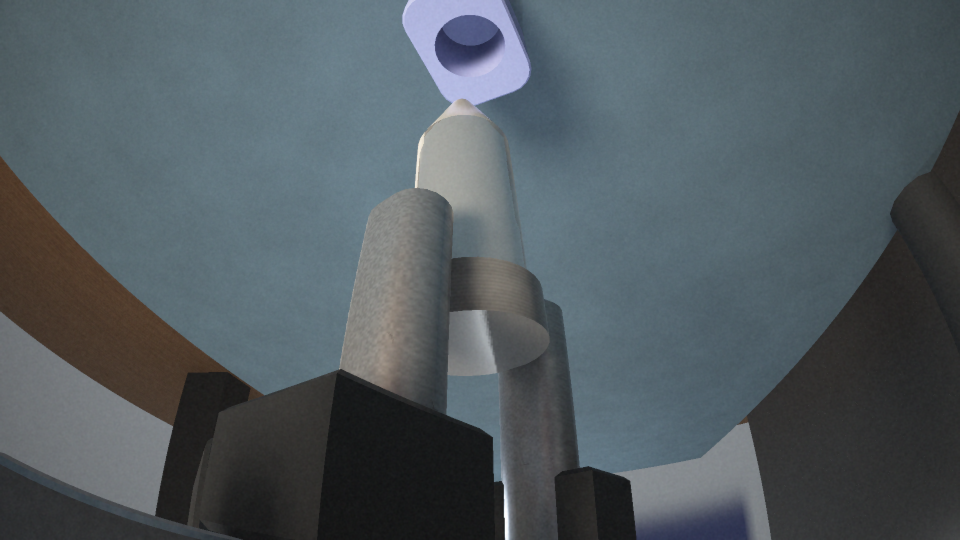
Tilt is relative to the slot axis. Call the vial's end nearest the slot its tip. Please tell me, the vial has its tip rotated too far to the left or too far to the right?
Too far to the left.

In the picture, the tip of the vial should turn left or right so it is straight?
right

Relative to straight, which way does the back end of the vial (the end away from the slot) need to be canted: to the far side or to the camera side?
Camera side

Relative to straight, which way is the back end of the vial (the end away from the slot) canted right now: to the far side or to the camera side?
Far side

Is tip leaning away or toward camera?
toward

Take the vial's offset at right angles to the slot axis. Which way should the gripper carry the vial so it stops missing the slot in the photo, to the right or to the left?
It should carry it to the right.

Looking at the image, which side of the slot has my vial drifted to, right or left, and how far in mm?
Left, 1.9 mm

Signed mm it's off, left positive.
1.9 mm

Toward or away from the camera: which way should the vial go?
Toward the camera
